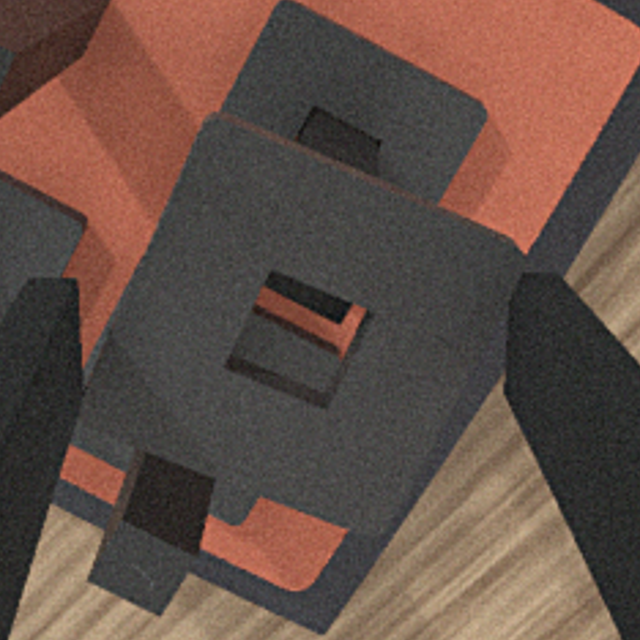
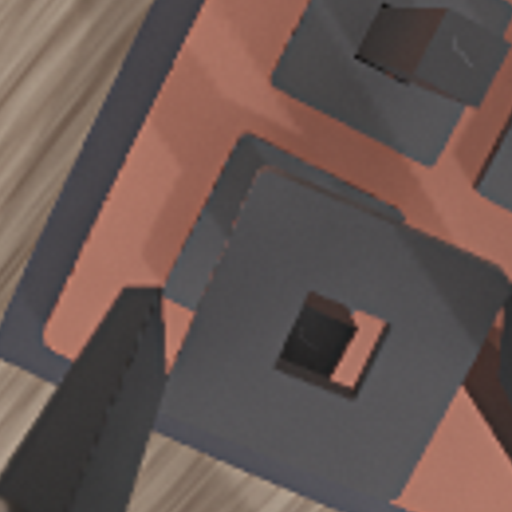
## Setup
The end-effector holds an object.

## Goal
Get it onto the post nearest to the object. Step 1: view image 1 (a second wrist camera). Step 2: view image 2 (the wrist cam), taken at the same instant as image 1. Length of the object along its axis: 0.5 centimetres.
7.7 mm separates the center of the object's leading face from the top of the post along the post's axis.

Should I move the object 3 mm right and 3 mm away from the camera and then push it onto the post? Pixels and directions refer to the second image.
No. That move goes the wrong way. Tilt the object's rear end 4.8° right, pivoting on its leading end. Roll it 3.8° clockwise, as seen from its rear end. Move the object 3 mm left and 3 mm away from the camera. Then push it straight on.

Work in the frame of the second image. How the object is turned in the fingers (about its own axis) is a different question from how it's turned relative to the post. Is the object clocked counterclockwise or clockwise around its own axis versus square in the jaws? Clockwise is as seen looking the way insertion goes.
clockwise
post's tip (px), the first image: (321, 266)
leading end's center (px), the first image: (297, 325)
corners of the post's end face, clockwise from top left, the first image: (302, 204), (386, 248), (340, 326), (257, 283)
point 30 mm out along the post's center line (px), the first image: (313, 372)
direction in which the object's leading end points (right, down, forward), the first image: [0.03, -0.24, 0.97]
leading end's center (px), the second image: (331, 334)
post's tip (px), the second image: (308, 345)
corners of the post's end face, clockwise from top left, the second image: (293, 298), (358, 329), (323, 391), (259, 361)
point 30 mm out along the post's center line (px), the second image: (333, 432)
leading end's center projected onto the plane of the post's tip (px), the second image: (325, 317)
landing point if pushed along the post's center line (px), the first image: (300, 301)
